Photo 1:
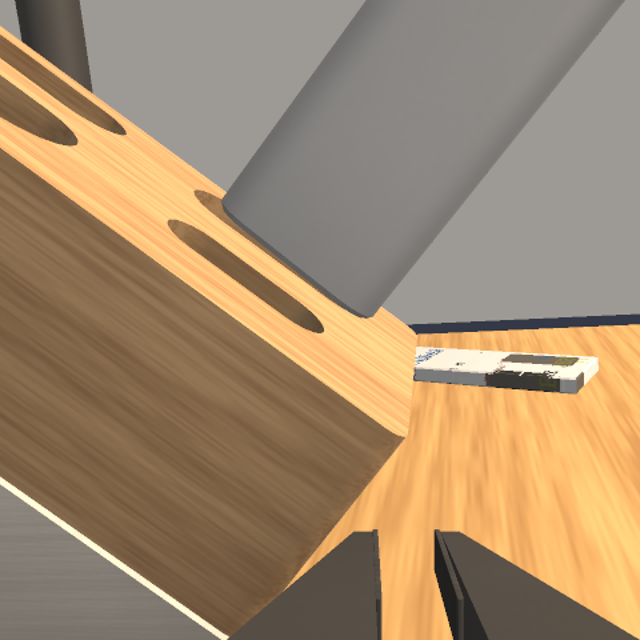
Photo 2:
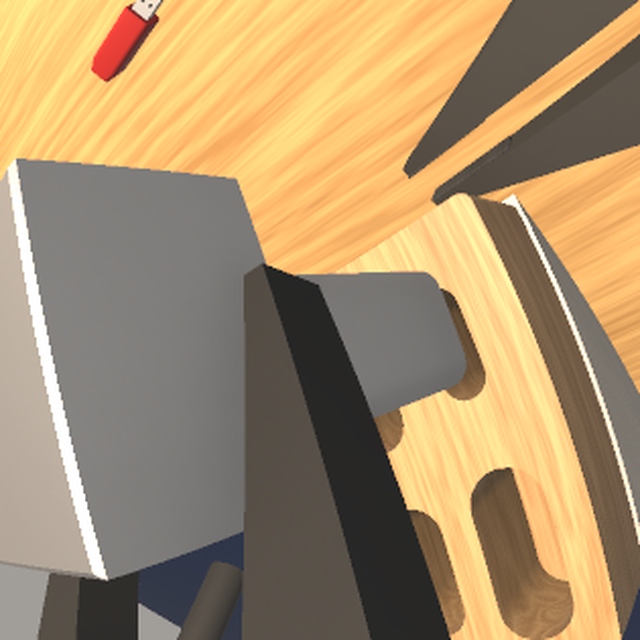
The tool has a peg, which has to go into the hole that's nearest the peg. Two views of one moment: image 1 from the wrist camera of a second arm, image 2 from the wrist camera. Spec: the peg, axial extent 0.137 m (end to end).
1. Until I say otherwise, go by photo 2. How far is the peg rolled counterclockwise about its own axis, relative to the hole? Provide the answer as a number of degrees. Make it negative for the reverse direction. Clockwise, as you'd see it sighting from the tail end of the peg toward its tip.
-2
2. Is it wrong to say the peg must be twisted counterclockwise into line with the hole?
No
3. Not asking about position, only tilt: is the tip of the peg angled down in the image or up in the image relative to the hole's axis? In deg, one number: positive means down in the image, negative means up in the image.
1
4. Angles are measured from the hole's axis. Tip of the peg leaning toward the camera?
Yes
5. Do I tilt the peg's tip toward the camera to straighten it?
No.
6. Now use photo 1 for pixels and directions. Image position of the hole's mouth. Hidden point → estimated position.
[247, 275]
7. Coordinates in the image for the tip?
[294, 262]
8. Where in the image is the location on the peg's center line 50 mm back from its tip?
[449, 58]
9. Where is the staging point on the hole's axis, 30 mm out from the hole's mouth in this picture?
[331, 155]
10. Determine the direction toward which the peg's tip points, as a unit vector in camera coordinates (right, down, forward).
[-0.61, 0.77, 0.18]
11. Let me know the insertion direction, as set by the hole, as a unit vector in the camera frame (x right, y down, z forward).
[-0.59, 0.78, 0.21]
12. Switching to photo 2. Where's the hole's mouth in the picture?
[450, 344]
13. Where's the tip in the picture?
[433, 328]
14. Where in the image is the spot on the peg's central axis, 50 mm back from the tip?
[339, 347]
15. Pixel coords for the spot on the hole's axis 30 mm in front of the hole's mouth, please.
[408, 358]
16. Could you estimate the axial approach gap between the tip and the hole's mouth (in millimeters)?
8.3 mm
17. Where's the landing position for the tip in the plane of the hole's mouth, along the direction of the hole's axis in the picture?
[443, 326]
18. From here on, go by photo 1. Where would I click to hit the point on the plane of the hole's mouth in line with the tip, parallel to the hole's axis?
[272, 294]
